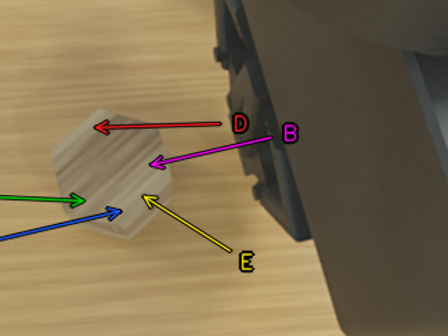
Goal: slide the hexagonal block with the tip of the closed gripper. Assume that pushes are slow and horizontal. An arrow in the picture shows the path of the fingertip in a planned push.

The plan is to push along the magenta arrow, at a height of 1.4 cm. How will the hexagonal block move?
It slides along with almost no turn.
